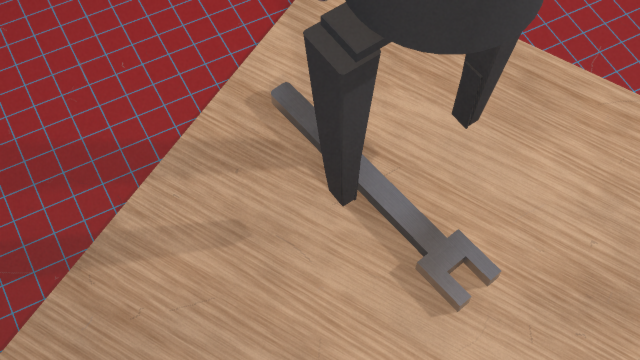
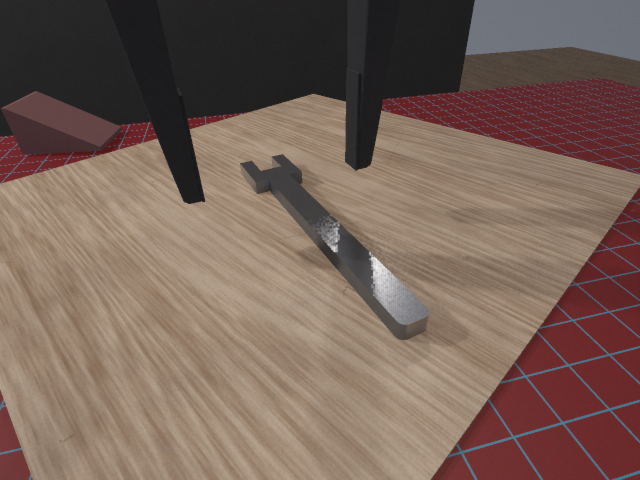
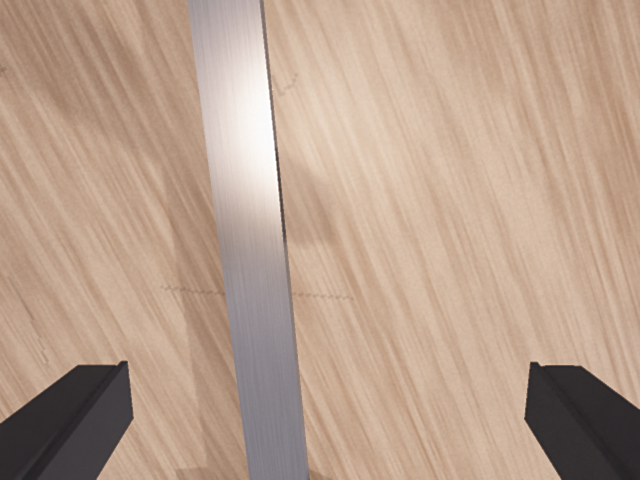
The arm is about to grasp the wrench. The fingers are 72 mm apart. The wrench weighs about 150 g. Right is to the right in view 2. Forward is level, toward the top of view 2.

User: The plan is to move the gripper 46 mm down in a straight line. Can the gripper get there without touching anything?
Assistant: No
